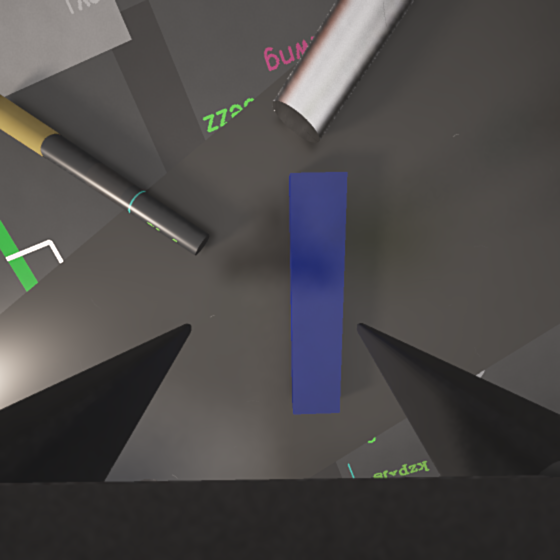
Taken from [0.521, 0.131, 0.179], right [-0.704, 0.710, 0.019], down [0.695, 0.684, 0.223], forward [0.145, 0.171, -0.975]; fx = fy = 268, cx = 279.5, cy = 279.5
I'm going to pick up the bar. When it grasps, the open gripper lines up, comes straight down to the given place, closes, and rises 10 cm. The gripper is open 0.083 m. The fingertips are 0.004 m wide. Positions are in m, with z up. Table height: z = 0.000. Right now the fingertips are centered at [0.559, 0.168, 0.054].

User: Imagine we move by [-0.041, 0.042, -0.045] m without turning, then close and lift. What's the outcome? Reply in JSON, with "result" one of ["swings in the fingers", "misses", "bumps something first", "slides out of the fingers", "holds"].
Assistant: {"result": "bumps something first"}

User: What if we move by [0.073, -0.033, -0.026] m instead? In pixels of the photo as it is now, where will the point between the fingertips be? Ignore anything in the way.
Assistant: [153, 355]
